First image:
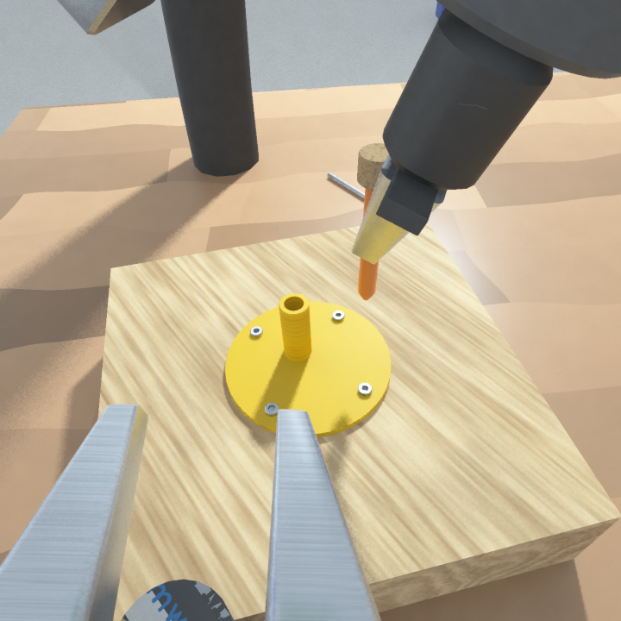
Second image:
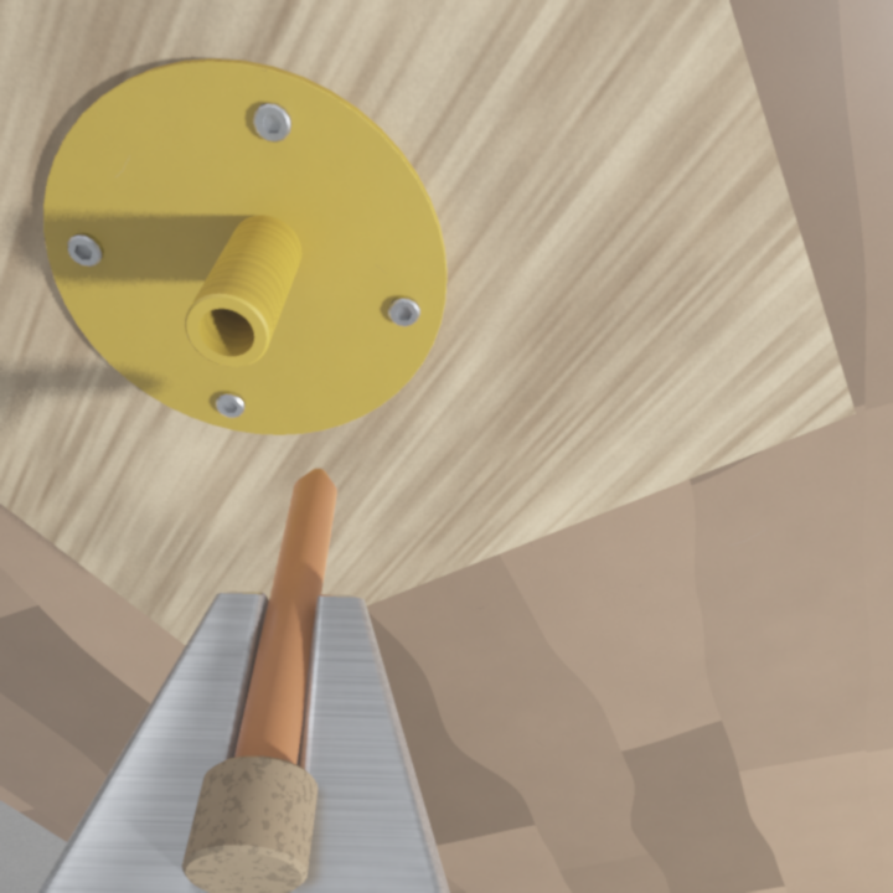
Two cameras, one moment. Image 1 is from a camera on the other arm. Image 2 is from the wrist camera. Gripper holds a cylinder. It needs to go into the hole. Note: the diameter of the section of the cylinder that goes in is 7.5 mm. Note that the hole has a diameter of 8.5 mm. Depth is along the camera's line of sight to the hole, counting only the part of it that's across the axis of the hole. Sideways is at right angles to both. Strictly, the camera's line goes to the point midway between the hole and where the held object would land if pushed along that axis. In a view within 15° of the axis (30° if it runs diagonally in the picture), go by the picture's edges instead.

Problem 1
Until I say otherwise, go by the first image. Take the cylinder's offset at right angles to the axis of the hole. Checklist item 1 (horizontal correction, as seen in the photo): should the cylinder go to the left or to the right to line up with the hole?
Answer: Left
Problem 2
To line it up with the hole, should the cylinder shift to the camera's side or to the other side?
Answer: the camera's side
